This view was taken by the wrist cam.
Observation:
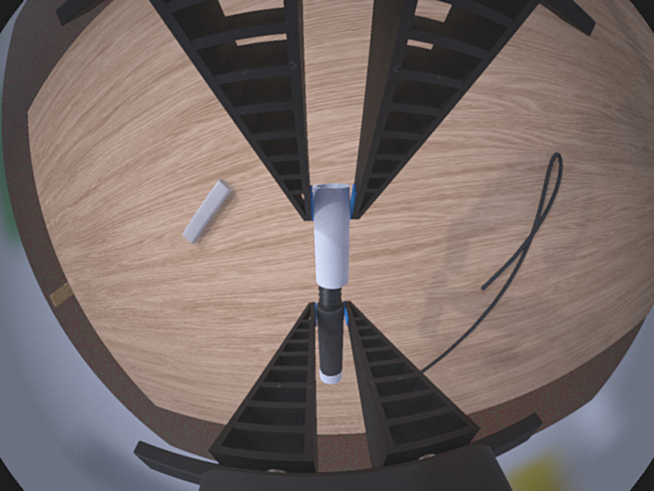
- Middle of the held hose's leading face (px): (332, 280)
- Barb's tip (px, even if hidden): (330, 282)
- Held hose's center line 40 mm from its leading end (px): (331, 200)
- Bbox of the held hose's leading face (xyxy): [316, 272, 348, 289]
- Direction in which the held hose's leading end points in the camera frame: [0.02, 0.93, 0.37]
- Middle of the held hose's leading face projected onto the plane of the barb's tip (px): (332, 292)
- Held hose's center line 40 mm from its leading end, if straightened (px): (331, 200)
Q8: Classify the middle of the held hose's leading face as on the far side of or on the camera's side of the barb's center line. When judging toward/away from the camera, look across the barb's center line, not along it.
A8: Camera's side
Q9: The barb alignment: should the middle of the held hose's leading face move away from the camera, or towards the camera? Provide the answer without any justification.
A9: Away
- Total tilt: 0°
